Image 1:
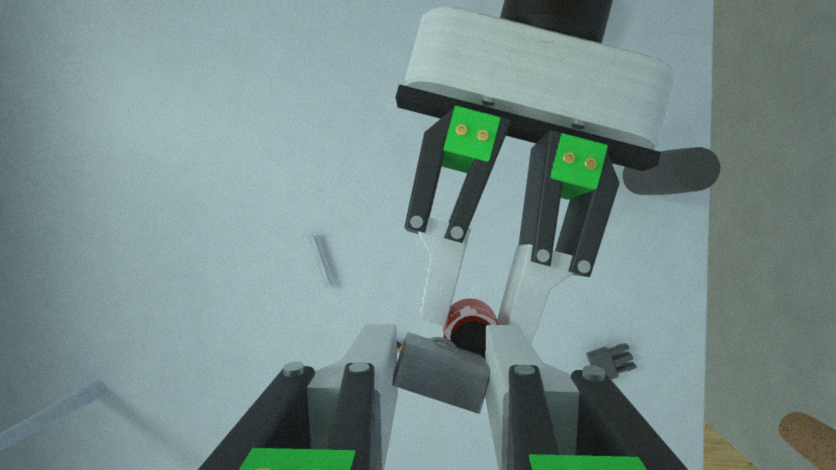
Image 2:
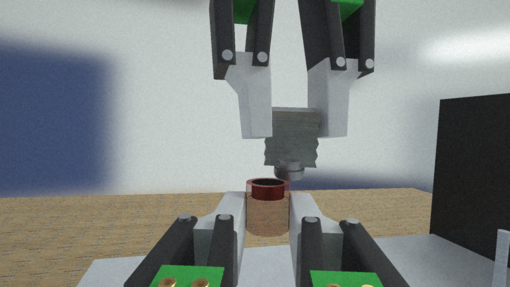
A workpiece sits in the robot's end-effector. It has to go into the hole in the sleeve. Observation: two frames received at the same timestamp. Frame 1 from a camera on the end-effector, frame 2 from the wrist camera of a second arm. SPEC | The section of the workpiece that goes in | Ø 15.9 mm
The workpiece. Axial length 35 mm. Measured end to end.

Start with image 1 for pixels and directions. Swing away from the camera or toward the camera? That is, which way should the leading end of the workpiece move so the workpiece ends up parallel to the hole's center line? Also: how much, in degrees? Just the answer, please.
toward, 12°
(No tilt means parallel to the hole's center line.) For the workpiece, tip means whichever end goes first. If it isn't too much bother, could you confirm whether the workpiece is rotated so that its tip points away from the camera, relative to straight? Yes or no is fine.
Yes
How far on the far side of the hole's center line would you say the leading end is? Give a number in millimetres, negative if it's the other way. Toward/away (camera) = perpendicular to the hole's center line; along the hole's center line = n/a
+4
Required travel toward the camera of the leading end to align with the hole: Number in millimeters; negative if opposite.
+4
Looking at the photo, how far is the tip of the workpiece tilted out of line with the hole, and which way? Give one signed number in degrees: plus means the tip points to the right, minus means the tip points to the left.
-3°
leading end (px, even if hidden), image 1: [438, 359]
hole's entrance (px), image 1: [474, 343]
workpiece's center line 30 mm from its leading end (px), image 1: [441, 374]
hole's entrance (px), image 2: [268, 181]
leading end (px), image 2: [288, 174]
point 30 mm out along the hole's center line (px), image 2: [268, 121]
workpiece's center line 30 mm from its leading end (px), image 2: [292, 118]
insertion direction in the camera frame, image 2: [-0.01, 1.00, 0.07]
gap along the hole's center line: 2 mm
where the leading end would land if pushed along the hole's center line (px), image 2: [288, 179]
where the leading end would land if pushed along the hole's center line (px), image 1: [438, 357]
